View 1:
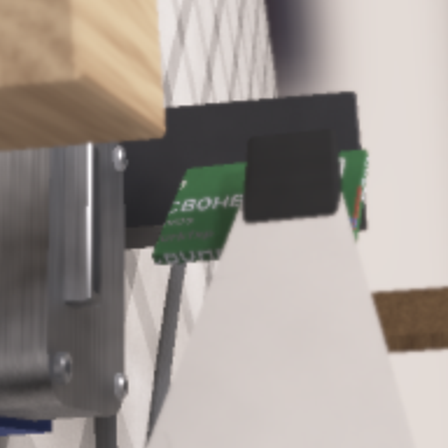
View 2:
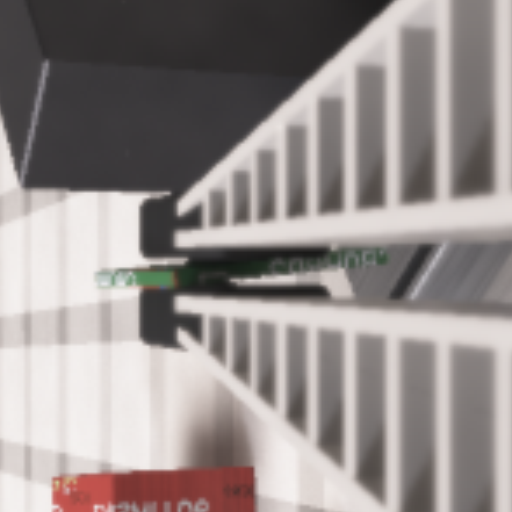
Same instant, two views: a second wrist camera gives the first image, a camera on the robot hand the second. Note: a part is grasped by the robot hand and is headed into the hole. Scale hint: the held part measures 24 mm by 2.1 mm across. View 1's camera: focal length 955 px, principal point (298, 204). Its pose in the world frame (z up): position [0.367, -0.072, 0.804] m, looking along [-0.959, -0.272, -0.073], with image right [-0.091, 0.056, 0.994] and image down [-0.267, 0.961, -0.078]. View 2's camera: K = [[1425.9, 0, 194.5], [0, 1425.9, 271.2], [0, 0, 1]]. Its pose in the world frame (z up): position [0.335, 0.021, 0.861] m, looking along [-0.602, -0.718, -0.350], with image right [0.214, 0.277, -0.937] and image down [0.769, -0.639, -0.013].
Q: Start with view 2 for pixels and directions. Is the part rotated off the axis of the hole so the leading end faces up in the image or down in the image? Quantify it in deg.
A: Up, 6°
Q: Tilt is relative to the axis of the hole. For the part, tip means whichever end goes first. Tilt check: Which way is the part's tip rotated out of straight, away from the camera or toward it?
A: The tip is rotated 7° away from the camera.
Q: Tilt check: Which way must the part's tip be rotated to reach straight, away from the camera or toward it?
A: The tip must be rotated 7° toward the camera.
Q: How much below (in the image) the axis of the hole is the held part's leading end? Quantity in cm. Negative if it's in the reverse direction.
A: -0.03
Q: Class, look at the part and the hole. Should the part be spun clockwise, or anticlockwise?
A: anticlockwise
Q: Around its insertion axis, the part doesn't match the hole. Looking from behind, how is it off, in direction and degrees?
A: Clockwise by 40°
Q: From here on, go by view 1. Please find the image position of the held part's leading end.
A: (171, 214)
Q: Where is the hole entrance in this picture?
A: (96, 218)
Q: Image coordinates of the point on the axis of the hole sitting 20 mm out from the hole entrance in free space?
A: (215, 209)
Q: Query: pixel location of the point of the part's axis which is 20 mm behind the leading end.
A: (288, 202)
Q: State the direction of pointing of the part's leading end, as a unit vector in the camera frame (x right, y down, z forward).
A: [-0.97, 0.10, 0.23]
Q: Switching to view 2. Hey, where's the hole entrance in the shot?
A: (417, 260)
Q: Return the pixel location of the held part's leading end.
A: (338, 256)
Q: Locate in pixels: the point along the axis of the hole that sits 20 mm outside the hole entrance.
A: (289, 257)
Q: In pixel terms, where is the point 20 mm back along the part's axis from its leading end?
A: (213, 270)
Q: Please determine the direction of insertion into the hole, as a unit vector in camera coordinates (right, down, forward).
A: [0.94, 0.01, 0.35]
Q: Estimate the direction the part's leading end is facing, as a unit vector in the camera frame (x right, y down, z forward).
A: [0.88, -0.10, 0.46]
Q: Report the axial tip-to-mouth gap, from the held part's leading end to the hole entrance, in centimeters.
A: 1.26 cm
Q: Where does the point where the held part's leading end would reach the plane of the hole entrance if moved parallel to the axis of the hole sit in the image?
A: (417, 258)
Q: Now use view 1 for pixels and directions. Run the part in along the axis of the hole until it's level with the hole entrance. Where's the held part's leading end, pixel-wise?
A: (96, 220)
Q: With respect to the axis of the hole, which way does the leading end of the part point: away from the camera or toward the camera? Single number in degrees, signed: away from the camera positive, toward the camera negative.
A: 9
